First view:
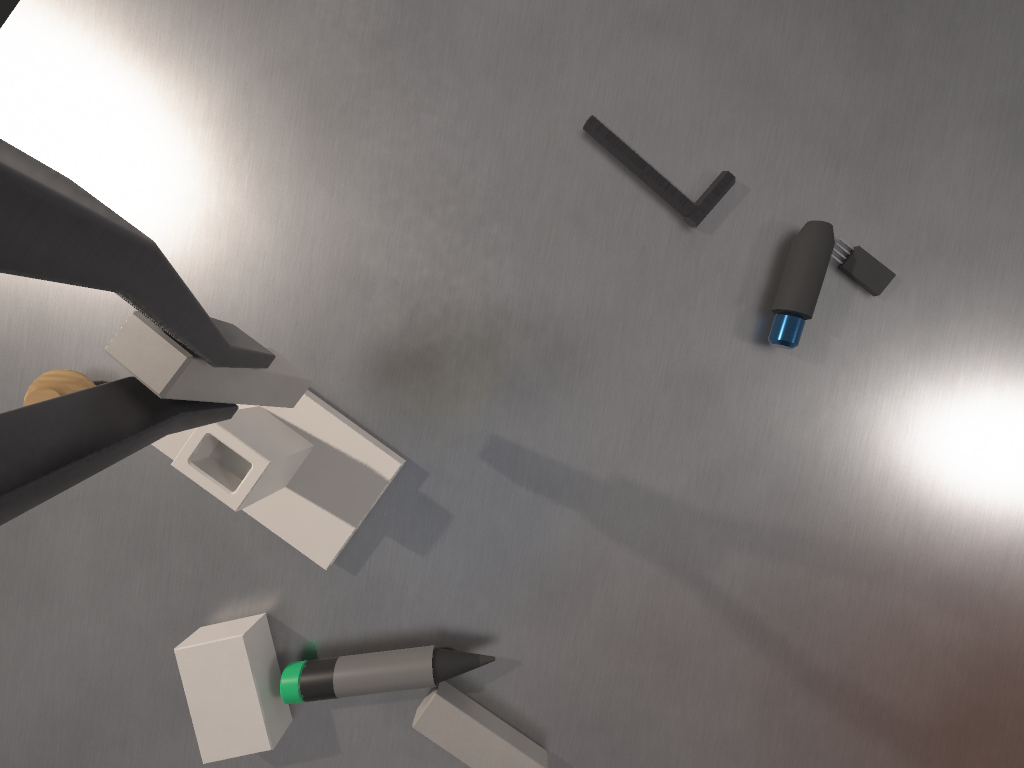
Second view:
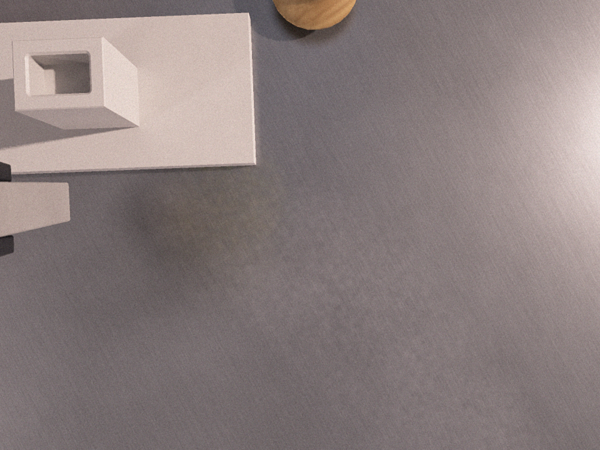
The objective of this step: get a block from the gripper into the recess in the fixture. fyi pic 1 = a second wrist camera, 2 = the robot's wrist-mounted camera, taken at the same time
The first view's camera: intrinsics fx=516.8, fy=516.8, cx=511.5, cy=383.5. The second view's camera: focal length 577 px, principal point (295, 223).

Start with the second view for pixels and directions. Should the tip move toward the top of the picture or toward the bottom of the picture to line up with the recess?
up

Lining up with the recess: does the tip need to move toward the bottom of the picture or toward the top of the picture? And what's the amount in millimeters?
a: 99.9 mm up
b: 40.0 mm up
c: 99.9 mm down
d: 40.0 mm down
b

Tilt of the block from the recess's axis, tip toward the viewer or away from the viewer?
away

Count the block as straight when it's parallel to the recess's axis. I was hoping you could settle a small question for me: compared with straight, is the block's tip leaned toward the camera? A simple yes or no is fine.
No
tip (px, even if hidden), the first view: (283, 378)
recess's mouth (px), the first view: (220, 463)
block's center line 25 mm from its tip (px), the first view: (239, 370)
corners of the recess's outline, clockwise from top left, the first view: (208, 433), (252, 465), (232, 493), (188, 462)
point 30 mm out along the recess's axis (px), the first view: (161, 482)
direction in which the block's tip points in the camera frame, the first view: [0.08, 0.08, 0.99]
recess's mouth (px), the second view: (58, 73)
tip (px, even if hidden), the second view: (38, 202)
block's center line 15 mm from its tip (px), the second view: (20, 204)
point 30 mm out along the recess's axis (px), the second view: (10, 45)
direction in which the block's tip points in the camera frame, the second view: [-0.11, -0.07, 0.99]
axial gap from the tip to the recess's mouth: 8.4 mm
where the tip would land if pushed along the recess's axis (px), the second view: (50, 203)
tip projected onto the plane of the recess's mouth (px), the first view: (294, 377)

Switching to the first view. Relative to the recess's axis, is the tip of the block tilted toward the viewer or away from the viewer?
toward

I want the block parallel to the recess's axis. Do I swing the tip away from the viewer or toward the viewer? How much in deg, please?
away, 2 degrees

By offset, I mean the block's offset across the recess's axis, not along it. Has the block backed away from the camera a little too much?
No

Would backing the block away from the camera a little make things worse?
No
